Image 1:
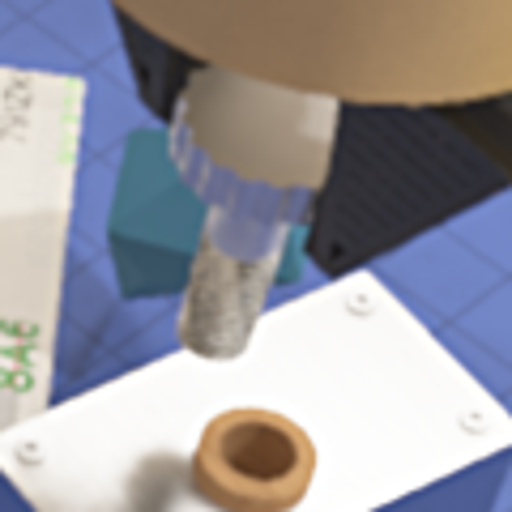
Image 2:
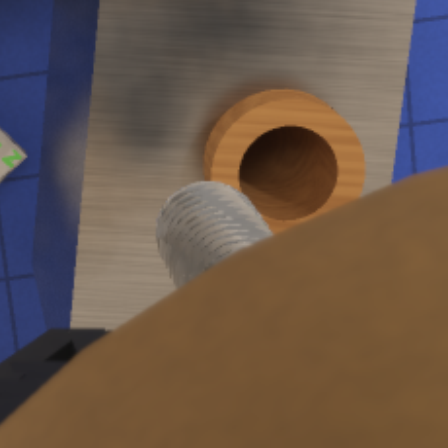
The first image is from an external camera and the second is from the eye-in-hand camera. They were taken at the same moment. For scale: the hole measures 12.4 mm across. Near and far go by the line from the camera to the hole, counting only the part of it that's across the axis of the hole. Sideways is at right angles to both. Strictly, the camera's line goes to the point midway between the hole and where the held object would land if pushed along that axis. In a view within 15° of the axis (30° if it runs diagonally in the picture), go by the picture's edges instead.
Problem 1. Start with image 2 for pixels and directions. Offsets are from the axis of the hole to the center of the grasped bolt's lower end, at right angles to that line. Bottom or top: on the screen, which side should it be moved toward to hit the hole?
top
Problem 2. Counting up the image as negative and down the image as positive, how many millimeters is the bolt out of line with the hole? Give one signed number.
+1.4 mm
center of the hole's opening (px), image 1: (258, 450)
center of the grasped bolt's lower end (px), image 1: (213, 337)
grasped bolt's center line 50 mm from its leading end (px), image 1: (276, 124)
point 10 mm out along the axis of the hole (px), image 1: (271, 412)
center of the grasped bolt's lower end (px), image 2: (205, 228)
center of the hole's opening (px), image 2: (288, 173)
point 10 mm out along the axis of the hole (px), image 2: (310, 200)
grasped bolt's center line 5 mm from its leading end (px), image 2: (215, 244)
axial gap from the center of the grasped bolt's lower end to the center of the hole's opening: 15.8 mm
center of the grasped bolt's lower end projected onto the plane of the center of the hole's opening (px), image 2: (179, 183)
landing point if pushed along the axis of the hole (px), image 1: (195, 398)
